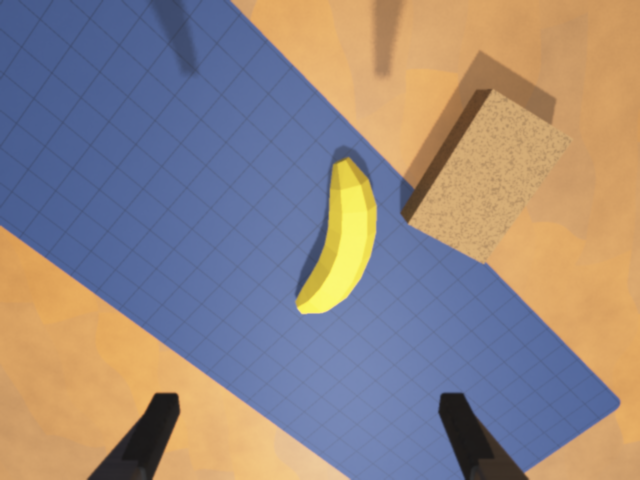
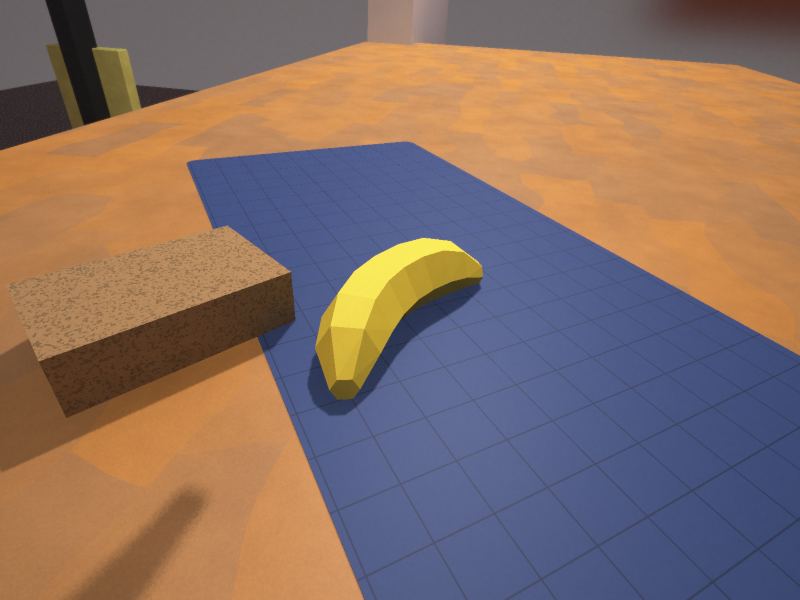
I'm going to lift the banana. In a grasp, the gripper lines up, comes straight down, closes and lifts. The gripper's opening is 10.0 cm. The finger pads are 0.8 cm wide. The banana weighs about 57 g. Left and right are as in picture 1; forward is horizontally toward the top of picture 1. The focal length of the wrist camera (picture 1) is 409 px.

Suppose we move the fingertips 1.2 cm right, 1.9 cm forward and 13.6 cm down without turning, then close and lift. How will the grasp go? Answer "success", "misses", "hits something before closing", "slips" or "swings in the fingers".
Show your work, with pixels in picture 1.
Open fingertips: (255, 239) and (401, 240)
Their height above the table: 1.1 cm
Way in: clear.
The fingers overlap it by 1.7 cm from their tips.
Width at the pads: 3.2 cm
Once gripped, the pads press on it head-on.
Weight: about 57 g
Center of mass: (341, 247), 0.5 cm horizontally from the middle of where it's gripped
The pads can hold that.
Answer: success

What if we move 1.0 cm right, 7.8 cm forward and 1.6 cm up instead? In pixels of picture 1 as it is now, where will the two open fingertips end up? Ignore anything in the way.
(168, 220) and (516, 223)

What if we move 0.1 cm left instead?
(177, 403) and (436, 402)

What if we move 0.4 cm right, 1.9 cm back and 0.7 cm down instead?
(199, 427) and (438, 426)

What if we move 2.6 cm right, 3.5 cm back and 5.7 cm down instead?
(266, 380) and (449, 380)

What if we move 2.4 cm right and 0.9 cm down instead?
(246, 386) and (490, 386)

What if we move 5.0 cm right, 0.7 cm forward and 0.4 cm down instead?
(309, 380) and (563, 381)
